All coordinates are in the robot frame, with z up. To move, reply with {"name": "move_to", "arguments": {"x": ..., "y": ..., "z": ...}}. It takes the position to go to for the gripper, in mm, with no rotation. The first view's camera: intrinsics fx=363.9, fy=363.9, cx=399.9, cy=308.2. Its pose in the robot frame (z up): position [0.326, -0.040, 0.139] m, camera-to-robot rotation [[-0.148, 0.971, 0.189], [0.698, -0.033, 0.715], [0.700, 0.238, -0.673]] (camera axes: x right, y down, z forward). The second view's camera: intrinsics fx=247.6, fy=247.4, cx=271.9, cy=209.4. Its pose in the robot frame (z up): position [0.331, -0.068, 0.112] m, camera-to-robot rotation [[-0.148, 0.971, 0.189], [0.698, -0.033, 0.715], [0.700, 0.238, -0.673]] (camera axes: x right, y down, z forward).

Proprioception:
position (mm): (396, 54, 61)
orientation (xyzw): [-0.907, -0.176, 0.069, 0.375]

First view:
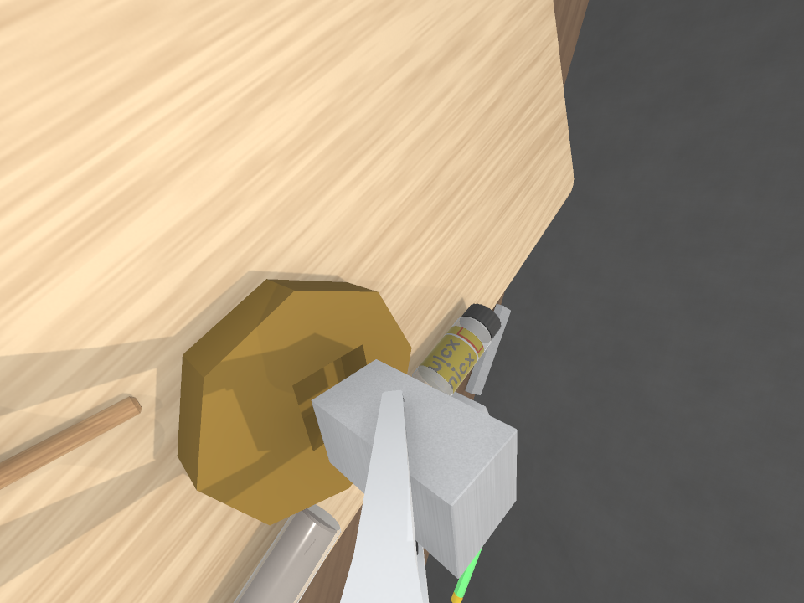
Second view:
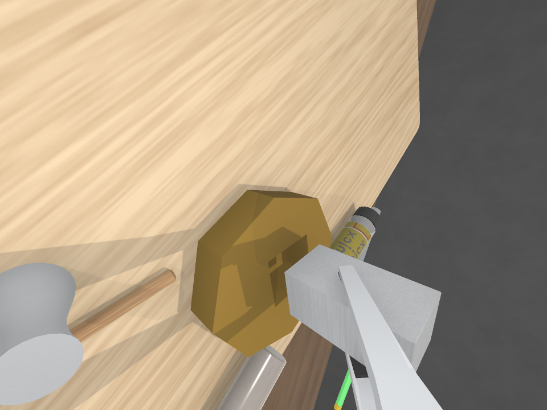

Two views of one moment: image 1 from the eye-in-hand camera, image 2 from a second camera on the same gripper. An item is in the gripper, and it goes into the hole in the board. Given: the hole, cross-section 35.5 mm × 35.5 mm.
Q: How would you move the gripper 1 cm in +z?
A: {"name": "move_to", "arguments": {"x": 396, "y": 54, "z": 71}}
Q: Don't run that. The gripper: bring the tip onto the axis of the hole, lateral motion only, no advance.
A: {"name": "move_to", "arguments": {"x": 396, "y": 55, "z": 61}}
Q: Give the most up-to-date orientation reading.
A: [-0.907, -0.176, 0.069, 0.375]
